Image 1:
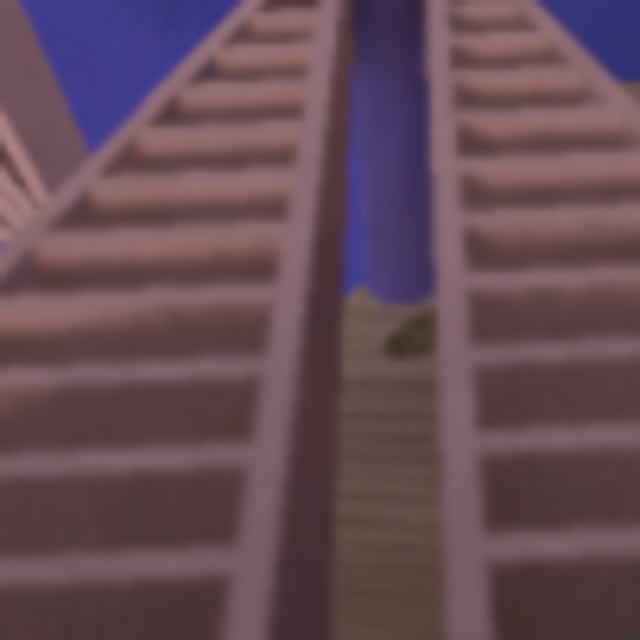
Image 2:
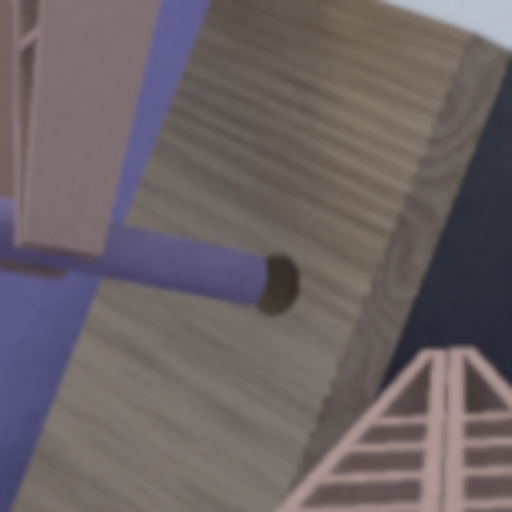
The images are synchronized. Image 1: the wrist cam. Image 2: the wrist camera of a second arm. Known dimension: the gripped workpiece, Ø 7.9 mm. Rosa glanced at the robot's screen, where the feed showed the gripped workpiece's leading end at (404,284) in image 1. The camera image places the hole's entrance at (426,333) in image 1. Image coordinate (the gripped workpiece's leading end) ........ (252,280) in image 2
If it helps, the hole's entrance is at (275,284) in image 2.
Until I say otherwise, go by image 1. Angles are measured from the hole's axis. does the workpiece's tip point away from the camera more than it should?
yes
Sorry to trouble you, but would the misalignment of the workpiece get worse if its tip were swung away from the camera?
Yes
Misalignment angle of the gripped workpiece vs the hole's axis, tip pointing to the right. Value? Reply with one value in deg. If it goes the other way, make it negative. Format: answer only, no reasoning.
-16
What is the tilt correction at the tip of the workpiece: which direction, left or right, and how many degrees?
Right, 16°
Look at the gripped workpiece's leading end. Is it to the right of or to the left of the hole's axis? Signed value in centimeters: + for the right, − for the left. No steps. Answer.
-0.03
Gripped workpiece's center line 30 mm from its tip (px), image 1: (390,15)
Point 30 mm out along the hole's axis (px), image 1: (324,70)
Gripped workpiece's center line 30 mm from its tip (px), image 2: (65,240)
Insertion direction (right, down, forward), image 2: [0.53, 0.18, 0.83]
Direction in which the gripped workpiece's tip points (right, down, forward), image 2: [0.77, 0.22, 0.60]
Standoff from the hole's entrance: 0.58 cm
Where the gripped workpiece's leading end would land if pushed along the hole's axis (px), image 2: (276,284)
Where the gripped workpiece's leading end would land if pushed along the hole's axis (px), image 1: (424,333)
